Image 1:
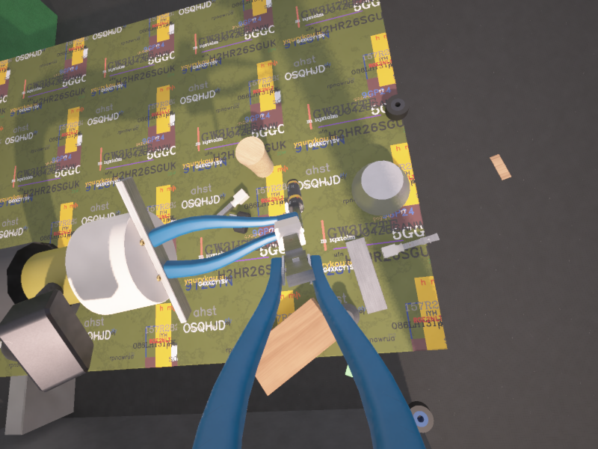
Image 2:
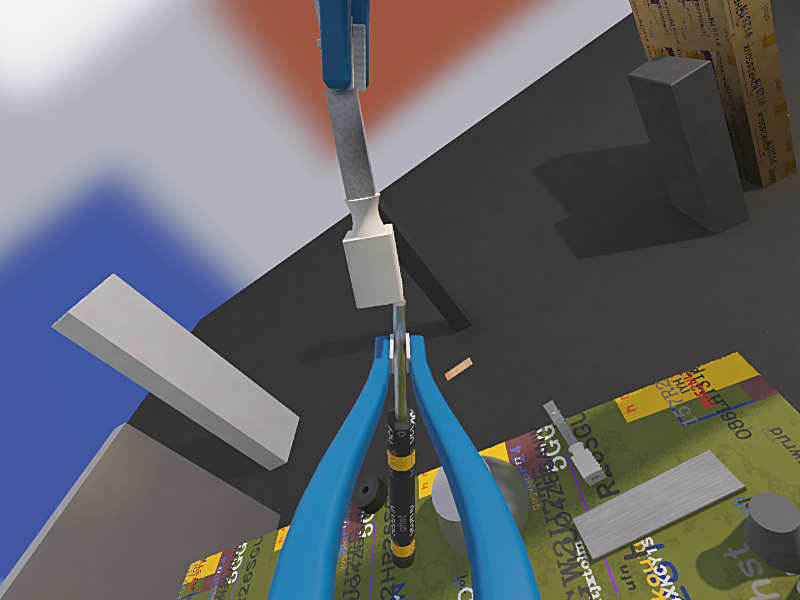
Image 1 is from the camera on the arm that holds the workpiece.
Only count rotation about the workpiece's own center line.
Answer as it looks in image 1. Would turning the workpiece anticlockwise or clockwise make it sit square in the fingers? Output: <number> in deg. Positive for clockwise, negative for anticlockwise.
11
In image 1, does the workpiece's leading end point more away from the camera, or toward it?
away
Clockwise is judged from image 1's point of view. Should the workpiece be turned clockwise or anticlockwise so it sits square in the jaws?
clockwise
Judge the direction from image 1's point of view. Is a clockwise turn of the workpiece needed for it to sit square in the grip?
yes
